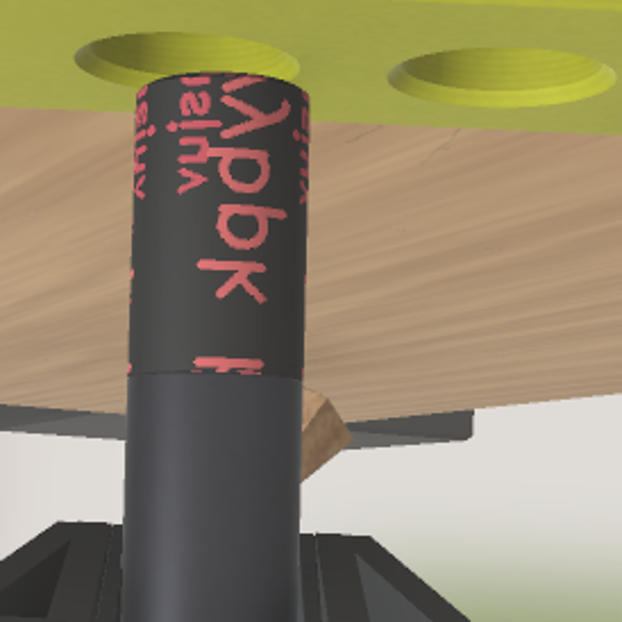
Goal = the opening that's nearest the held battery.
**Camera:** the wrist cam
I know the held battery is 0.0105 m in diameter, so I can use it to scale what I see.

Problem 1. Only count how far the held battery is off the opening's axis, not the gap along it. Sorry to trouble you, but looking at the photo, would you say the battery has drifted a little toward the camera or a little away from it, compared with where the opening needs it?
away
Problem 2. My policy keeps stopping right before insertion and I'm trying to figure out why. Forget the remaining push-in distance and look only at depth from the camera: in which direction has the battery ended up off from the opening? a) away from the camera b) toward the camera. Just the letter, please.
a
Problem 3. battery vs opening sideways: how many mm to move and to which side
2.2 mm, left
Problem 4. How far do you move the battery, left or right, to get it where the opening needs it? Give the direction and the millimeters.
2.2 mm left
